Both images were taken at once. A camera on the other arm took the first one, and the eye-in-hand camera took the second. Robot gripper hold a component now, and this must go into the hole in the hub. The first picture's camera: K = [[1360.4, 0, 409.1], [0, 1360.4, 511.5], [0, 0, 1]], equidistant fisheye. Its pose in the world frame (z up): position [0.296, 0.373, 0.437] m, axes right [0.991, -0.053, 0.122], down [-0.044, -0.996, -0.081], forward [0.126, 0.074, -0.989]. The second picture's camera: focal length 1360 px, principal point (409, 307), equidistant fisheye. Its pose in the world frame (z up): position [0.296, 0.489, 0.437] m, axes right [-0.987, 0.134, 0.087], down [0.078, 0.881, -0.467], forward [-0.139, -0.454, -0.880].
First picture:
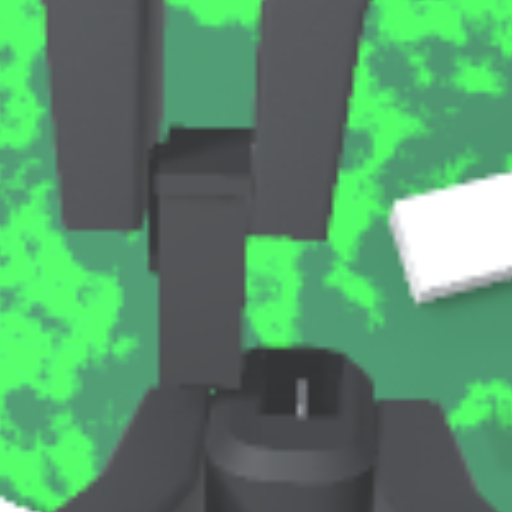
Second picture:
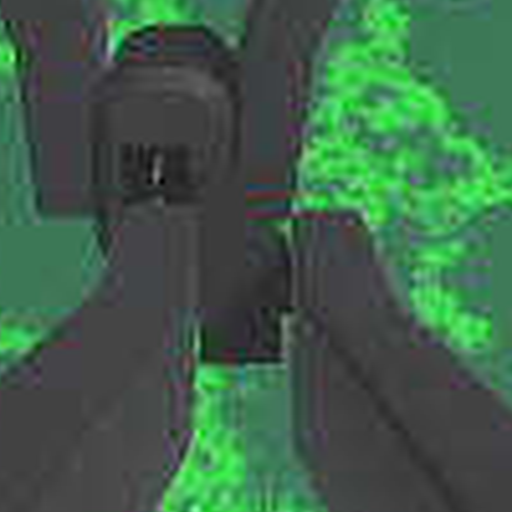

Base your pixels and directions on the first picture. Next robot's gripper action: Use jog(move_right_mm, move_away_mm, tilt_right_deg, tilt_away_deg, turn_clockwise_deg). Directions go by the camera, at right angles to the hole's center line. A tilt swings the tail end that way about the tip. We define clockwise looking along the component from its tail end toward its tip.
jog(10.8, -1.1, 0, 0, 2)

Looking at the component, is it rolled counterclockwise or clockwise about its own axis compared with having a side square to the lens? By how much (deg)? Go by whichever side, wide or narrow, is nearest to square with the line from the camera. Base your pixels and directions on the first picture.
Clockwise, 2.1°

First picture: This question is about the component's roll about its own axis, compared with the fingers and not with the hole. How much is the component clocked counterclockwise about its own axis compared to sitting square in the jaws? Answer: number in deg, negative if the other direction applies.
2.3
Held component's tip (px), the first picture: (202, 358)
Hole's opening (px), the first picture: (302, 383)
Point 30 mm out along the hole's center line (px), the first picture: (320, 109)
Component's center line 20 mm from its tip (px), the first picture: (207, 178)
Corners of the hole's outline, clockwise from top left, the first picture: (265, 350), (343, 354), (344, 418), (258, 413)
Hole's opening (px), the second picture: (155, 204)
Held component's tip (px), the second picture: (241, 217)
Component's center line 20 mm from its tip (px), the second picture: (239, 285)
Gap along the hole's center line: 2 mm
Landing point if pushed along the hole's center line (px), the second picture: (241, 211)
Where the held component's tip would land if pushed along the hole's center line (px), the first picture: (202, 375)
